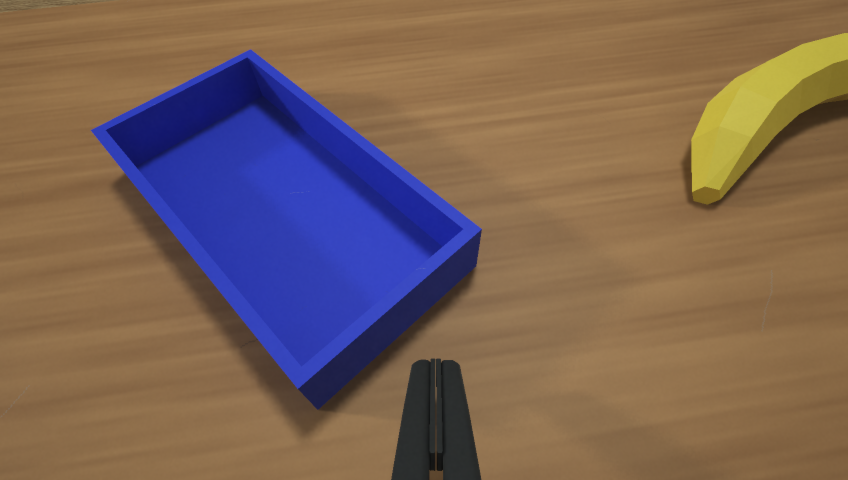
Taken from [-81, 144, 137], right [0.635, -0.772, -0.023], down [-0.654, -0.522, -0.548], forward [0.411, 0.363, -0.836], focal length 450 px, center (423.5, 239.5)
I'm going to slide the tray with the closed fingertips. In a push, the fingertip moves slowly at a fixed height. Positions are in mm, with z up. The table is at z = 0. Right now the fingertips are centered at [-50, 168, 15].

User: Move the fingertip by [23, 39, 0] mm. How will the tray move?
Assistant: It slides, and turns counterclockwise by about 10° (seen from above).

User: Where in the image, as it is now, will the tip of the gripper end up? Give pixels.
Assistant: [387, 238]

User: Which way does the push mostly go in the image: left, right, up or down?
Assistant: up

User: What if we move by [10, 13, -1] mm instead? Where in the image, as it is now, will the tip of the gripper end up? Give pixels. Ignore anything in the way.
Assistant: [424, 314]

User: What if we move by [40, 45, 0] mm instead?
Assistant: [406, 198]
